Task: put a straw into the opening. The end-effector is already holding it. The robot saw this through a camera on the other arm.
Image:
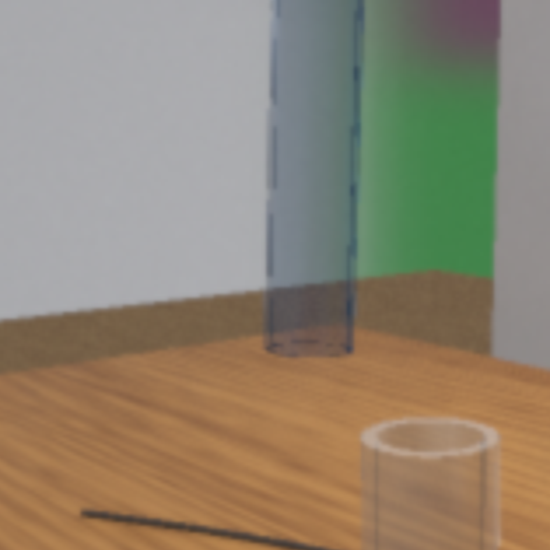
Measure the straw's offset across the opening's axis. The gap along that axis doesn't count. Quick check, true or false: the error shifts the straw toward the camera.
False
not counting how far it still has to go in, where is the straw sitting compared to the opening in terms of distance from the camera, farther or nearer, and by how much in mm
farther, 12.7 mm
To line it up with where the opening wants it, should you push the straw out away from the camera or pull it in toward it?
Pull in
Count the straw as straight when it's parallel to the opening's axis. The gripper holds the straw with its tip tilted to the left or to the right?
The tip is tilted to the left.
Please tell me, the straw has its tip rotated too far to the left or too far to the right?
Too far to the left.
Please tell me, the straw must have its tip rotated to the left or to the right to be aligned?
To the right.
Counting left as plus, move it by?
-13.9 mm
